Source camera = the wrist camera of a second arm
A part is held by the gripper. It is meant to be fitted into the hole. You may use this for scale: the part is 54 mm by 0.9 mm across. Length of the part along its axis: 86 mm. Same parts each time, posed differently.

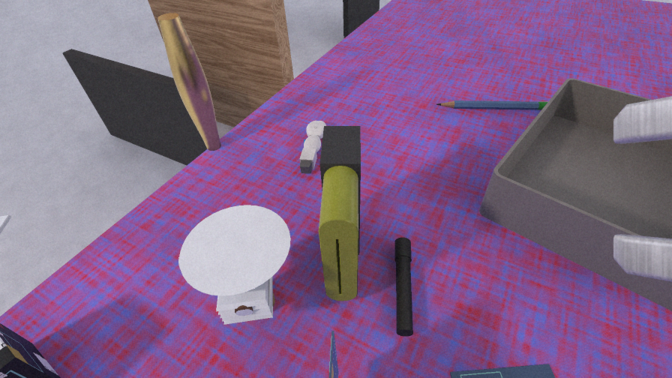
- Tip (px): (335, 353)
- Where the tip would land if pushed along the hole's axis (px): (338, 269)

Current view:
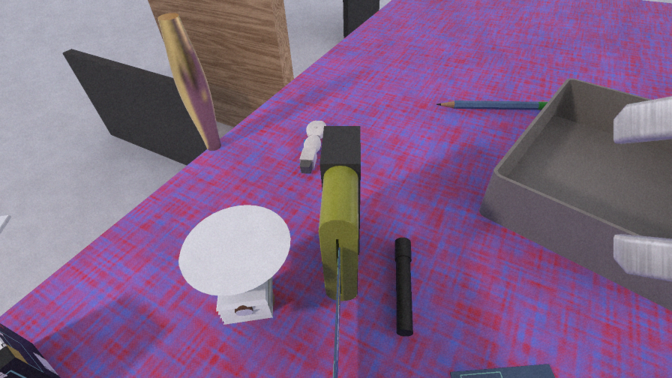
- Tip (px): (339, 276)
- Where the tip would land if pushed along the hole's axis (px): (339, 274)

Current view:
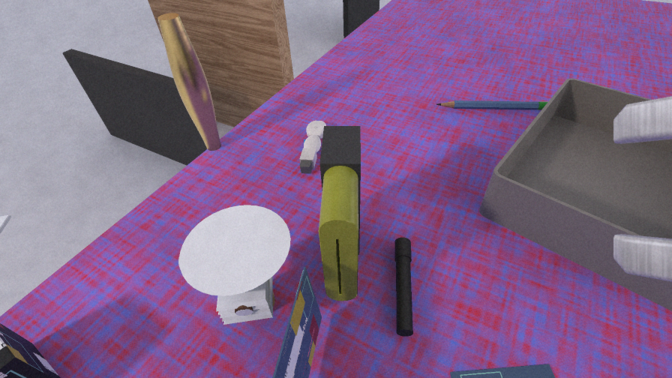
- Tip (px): (313, 294)
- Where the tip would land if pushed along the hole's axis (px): (315, 277)

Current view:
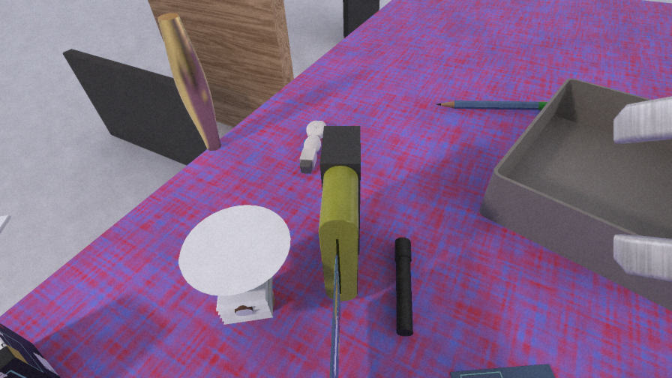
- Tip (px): (338, 284)
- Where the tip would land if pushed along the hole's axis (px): (338, 269)

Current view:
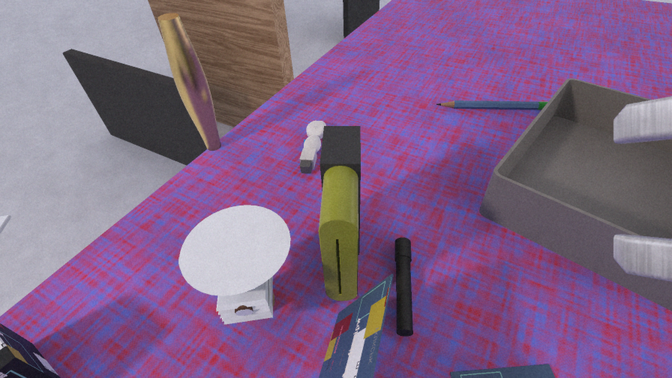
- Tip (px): (363, 295)
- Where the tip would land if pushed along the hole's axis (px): (363, 271)

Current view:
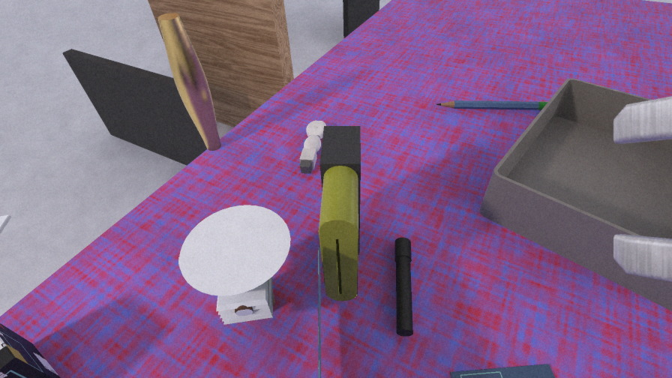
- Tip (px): (319, 275)
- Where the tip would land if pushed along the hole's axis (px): (319, 273)

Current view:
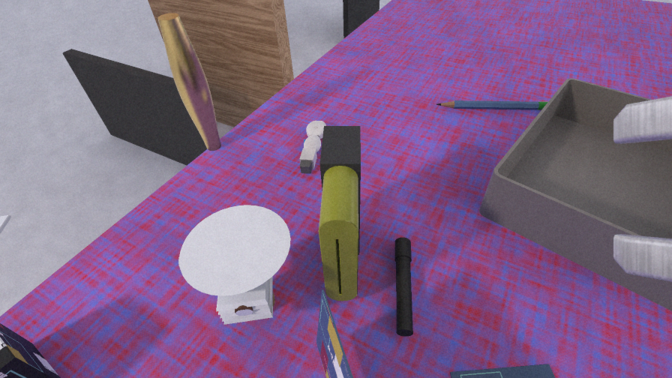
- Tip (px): (319, 318)
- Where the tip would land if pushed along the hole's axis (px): (323, 268)

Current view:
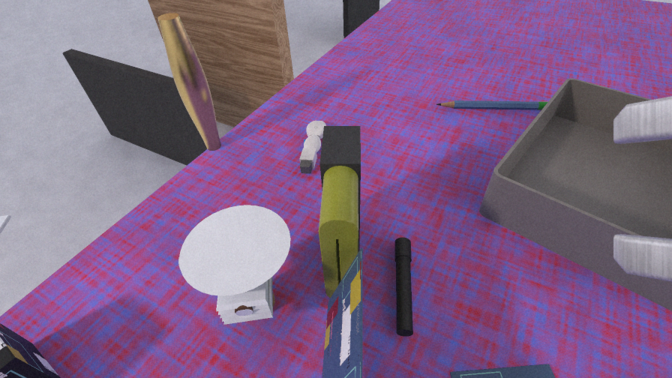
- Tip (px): (343, 277)
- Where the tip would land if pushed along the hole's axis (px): (344, 270)
